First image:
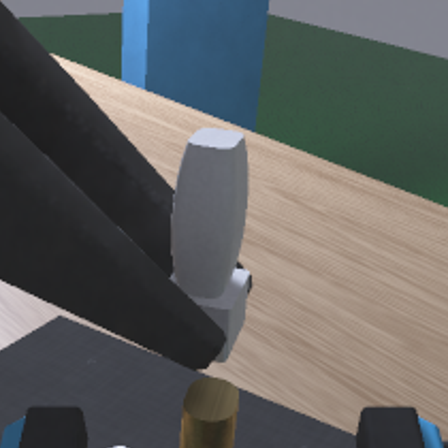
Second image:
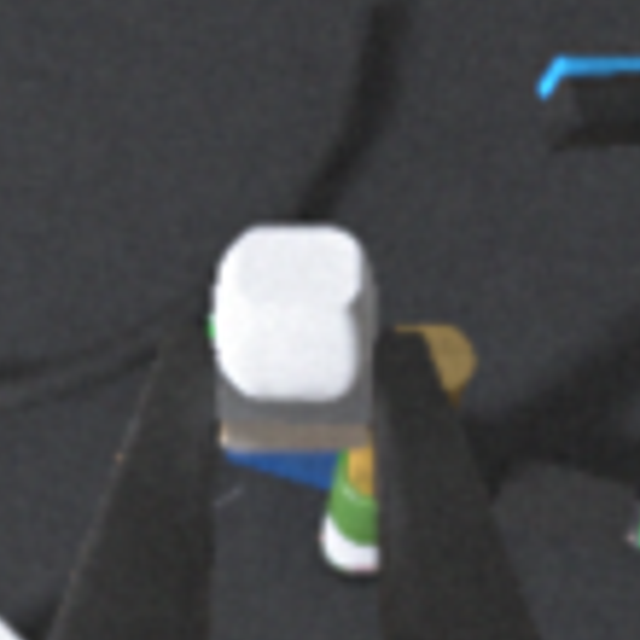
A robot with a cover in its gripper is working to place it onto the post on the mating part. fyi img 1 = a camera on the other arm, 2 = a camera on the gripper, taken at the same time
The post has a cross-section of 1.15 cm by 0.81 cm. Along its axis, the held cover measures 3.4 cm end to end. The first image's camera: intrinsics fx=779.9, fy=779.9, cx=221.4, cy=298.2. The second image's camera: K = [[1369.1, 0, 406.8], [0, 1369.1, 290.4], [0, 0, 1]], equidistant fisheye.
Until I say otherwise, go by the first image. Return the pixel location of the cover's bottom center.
[201, 335]

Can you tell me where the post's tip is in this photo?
[211, 398]

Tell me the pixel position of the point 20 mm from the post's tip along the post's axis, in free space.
[223, 283]

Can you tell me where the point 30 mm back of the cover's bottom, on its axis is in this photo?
[214, 164]

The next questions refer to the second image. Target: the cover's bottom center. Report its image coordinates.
[295, 397]

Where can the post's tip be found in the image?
[422, 358]

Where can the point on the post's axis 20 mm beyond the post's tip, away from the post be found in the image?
[445, 284]

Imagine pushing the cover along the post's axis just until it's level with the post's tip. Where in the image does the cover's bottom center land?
[295, 403]

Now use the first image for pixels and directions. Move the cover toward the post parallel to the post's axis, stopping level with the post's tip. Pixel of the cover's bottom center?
[200, 345]

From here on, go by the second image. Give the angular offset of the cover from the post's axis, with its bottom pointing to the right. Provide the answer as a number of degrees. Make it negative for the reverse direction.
1.2

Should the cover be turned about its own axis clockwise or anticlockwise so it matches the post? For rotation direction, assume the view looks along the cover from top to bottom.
Anticlockwise

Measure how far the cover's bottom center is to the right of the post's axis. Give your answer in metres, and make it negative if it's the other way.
-0.0128

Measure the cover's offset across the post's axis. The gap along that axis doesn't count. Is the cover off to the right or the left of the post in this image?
The left

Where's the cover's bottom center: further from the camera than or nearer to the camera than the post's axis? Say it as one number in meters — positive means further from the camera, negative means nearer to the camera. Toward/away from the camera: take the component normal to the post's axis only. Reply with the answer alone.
-0.0082

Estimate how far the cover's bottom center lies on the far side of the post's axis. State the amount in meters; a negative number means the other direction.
-0.0082

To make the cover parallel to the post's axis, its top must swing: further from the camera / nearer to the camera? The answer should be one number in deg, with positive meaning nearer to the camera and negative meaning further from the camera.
-1.3

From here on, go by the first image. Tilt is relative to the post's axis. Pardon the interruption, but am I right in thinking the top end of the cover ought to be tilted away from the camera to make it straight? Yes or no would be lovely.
No

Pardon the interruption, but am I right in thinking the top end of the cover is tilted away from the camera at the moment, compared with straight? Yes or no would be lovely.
Yes

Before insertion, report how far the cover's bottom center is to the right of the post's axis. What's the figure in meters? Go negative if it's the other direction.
-0.0026

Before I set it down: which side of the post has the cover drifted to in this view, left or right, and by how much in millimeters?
Left, 2.6 millimeters
